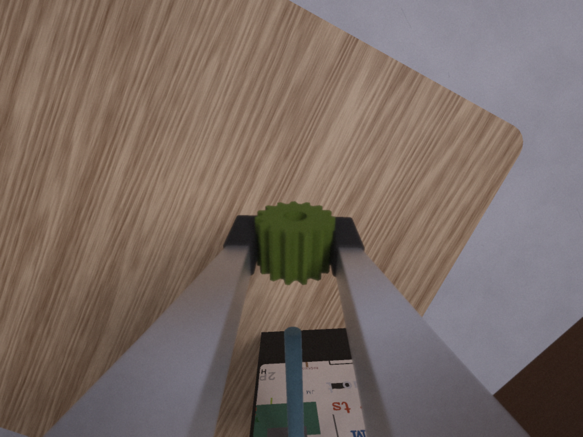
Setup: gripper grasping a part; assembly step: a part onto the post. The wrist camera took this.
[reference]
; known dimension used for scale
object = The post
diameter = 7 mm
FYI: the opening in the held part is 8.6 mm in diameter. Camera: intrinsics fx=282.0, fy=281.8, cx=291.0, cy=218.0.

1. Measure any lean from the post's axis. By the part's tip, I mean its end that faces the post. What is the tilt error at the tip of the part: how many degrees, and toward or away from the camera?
14° away from the camera
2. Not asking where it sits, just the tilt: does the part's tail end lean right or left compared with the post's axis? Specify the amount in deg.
2 deg right
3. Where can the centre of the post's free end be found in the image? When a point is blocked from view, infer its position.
(292, 330)
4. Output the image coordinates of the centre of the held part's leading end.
(294, 261)
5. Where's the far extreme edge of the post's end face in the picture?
(292, 326)
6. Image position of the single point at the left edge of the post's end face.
(285, 331)
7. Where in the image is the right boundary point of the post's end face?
(300, 330)
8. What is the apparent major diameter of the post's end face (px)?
15
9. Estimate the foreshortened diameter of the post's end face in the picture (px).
9
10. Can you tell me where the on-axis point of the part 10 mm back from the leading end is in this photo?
(294, 239)
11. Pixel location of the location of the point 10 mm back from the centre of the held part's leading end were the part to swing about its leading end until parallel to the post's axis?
(293, 236)
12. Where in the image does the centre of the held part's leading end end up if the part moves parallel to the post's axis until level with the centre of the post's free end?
(296, 330)
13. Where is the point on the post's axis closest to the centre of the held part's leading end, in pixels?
(290, 262)
